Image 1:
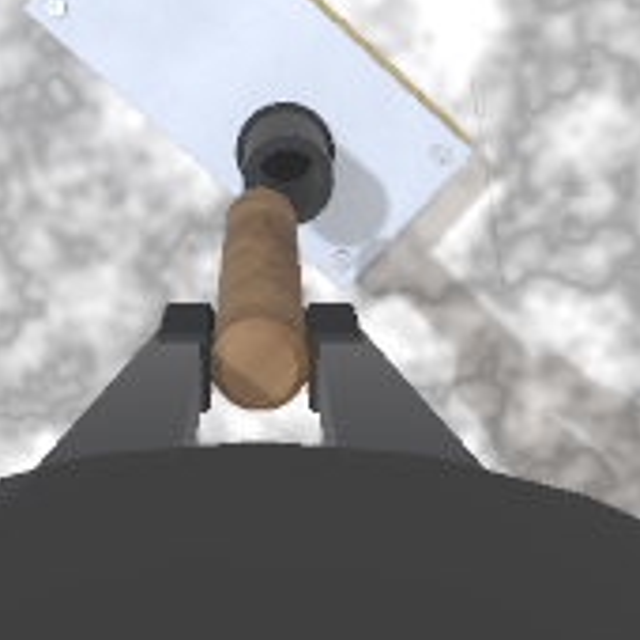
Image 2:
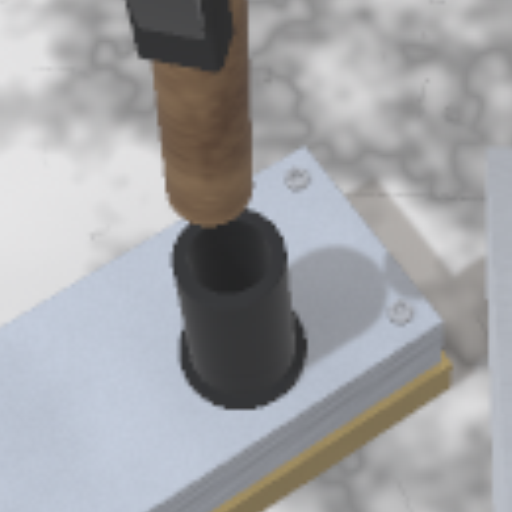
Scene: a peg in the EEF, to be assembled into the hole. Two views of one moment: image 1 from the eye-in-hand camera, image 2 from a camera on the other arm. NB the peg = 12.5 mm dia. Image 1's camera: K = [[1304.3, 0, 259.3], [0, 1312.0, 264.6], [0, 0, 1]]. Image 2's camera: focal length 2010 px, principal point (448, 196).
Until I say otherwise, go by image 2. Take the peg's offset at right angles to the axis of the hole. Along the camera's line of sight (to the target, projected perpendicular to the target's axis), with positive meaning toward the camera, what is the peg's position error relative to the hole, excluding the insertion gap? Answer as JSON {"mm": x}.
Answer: {"mm": 5}
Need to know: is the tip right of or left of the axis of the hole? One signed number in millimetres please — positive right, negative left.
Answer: -1
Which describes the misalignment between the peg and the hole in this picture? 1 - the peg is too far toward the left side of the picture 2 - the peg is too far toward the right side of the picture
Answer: 1
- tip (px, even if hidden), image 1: (260, 220)
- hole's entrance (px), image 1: (288, 181)
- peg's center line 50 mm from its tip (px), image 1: (260, 313)
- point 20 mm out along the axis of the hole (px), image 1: (290, 202)
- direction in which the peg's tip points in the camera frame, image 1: [0.00, -0.29, 0.96]
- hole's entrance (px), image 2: (229, 256)
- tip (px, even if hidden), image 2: (209, 192)
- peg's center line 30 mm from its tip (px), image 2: (202, 85)
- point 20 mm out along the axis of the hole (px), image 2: (220, 196)
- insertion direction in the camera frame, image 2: [-0.03, 0.48, 0.88]
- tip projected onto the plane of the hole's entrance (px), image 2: (225, 288)
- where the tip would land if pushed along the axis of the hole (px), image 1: (260, 186)
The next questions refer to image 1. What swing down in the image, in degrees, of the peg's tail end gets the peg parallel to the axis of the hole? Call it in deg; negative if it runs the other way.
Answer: -2.5
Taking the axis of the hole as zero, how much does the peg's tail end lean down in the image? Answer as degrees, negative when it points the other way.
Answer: 2.5
